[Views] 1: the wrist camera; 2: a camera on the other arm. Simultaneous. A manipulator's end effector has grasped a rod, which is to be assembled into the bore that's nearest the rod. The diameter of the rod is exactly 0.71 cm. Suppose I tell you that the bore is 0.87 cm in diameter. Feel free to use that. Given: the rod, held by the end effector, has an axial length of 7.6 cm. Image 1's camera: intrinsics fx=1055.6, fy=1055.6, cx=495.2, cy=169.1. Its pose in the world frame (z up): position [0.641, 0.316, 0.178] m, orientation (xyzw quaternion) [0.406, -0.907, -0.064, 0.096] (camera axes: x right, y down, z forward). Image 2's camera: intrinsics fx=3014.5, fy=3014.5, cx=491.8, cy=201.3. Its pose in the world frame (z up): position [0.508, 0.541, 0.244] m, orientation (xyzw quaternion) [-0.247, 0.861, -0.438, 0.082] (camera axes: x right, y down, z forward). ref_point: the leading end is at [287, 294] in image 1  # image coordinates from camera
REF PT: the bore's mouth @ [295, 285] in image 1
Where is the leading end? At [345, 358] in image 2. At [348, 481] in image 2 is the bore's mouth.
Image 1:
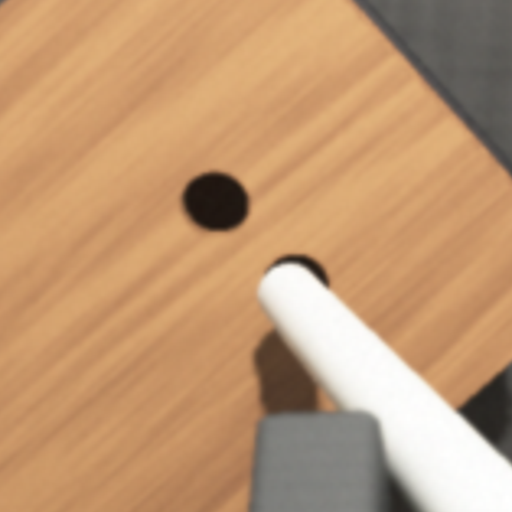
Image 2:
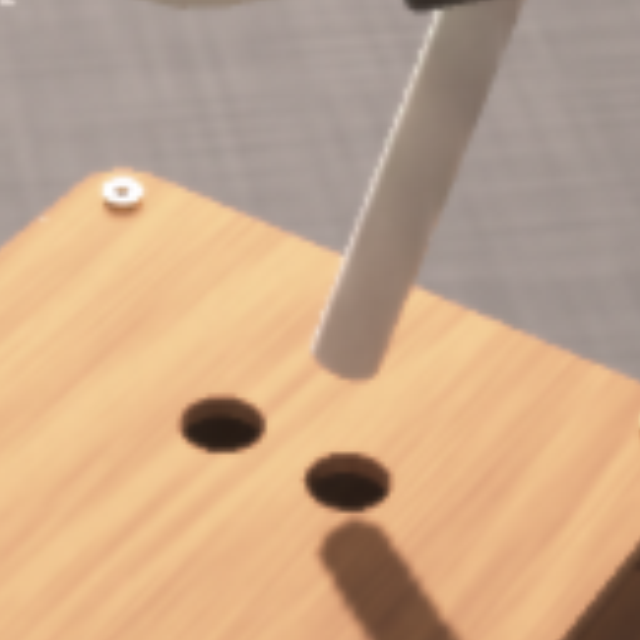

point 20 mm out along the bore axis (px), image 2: [358, 324]
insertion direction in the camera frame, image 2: [-0.08, 0.79, 0.60]
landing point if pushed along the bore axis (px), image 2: [338, 460]
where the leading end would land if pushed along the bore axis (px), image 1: [294, 262]
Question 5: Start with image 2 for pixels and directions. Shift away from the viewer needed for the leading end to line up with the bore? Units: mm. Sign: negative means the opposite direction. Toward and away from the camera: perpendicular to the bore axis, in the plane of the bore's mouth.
-3
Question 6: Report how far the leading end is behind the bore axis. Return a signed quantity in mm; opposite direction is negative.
3
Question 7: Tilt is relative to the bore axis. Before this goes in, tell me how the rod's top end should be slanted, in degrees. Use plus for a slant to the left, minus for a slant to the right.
+15°
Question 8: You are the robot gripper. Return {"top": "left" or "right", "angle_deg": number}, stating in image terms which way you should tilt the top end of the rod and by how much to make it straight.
{"top": "left", "angle_deg": 15}
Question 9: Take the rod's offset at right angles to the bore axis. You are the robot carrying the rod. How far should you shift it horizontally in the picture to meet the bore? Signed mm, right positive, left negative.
+1 mm
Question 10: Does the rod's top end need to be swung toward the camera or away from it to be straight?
The top end needs to be swung toward the camera.
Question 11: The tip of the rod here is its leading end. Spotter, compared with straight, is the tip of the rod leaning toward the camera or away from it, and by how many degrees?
Toward the camera, 8°
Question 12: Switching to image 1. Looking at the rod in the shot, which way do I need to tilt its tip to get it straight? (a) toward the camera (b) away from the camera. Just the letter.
a
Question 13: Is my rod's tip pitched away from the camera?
Yes.
